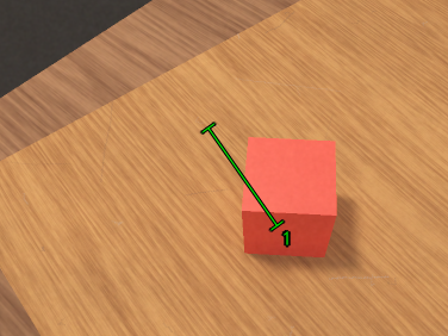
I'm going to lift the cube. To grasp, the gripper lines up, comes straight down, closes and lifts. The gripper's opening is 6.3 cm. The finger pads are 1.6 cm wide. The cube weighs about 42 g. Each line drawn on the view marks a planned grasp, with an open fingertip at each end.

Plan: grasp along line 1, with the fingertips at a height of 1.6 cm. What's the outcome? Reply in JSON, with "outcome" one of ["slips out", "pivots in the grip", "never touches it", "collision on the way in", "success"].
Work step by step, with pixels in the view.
Open fingertips: [208, 128] and [276, 225]
Way in: a finger hits the cube at [297, 195].
Answer: {"outcome": "collision on the way in"}
